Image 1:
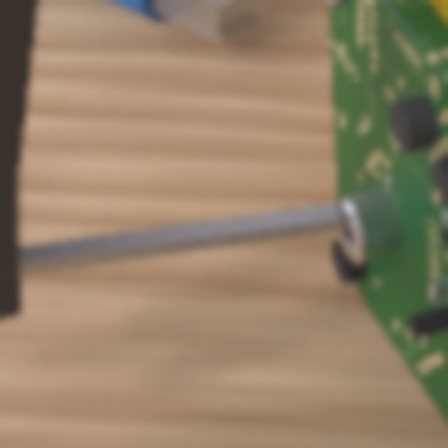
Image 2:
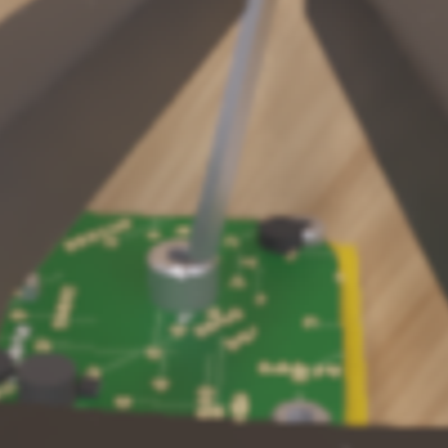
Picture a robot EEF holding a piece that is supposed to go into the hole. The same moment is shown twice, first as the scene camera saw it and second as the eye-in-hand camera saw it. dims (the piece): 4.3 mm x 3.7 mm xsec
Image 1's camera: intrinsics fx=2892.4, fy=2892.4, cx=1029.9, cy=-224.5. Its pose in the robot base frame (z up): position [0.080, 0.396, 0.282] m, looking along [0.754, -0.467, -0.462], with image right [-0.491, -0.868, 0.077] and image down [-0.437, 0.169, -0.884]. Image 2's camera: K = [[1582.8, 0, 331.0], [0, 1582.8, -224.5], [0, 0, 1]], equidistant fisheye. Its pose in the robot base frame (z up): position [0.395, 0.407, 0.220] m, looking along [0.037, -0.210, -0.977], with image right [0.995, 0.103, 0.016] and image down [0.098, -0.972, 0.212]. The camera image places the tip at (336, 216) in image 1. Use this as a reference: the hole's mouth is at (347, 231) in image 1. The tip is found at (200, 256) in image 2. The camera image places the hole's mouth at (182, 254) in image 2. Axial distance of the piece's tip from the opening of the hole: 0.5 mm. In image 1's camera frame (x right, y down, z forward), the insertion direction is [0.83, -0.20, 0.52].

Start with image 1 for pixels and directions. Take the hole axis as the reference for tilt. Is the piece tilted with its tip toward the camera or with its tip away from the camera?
It's tilted 8° with its tip toward the camera.
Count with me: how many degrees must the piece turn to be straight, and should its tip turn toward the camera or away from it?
8 degrees, away from the camera.
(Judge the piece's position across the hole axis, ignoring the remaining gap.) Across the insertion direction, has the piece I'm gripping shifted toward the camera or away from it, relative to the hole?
It has shifted away from the camera.
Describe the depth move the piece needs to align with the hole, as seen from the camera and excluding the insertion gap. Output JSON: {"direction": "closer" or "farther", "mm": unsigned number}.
{"direction": "closer", "mm": 1.2}
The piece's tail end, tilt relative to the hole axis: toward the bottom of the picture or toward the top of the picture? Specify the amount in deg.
9° up
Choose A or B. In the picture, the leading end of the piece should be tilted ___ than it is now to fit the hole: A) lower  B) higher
B
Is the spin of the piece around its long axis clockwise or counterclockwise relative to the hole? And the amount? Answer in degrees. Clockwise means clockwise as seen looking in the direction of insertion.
Can't tell exactly from this view: probably between 32° clockwise and 4° counterclockwise. I'd look again from closer, or from another side.
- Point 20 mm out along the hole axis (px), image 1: (200, 274)
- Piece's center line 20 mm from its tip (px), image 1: (182, 237)
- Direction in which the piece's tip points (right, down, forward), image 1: [0.92, -0.08, 0.38]
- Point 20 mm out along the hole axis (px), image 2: (182, 114)
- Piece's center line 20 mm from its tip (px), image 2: (232, 121)
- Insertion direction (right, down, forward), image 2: [-0.03, 0.98, 0.21]
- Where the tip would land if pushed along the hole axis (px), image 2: (200, 259)
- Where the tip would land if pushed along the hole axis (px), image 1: (340, 215)
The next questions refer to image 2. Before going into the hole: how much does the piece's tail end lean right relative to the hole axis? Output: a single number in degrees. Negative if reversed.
11
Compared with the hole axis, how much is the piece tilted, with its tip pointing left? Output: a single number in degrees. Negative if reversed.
11
